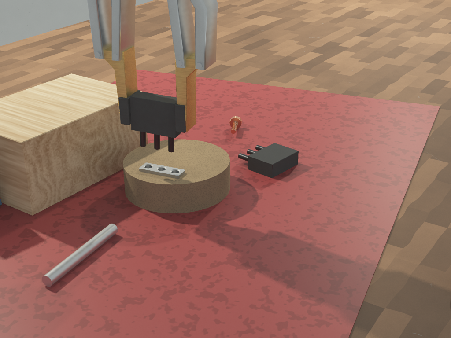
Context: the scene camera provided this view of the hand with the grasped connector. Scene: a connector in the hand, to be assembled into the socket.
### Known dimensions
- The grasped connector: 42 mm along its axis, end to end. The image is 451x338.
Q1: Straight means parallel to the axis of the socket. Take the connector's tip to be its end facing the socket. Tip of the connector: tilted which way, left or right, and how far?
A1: 2° to the left
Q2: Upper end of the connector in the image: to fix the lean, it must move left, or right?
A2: left
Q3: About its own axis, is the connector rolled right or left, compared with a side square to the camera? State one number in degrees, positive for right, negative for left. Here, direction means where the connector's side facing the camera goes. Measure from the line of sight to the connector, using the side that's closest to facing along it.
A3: -26
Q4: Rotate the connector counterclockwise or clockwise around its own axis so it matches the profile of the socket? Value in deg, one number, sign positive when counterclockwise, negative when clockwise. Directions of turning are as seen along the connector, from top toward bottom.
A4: -3
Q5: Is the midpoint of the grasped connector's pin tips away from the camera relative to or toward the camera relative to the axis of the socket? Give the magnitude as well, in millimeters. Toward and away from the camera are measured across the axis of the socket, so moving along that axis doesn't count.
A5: 2.3 mm toward
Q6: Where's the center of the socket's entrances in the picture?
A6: (161, 168)
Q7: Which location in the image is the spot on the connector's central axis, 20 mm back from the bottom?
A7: (156, 124)
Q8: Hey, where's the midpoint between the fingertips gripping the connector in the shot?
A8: (158, 123)
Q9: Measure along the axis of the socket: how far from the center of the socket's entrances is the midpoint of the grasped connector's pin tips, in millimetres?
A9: 18.7 mm
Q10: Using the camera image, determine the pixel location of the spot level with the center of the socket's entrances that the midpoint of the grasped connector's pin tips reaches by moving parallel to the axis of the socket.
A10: (158, 170)
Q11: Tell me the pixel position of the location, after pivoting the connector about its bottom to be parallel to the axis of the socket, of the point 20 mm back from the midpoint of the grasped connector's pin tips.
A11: (155, 124)
